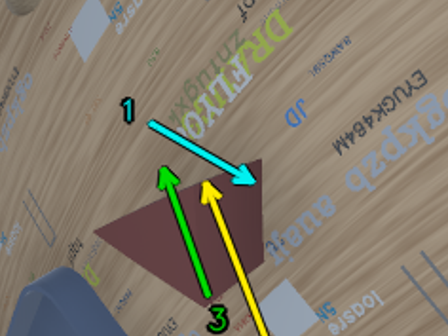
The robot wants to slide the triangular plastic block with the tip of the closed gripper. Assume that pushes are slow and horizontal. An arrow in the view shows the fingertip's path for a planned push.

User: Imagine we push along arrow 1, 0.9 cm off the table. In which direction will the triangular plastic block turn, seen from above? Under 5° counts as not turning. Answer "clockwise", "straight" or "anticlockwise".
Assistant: clockwise
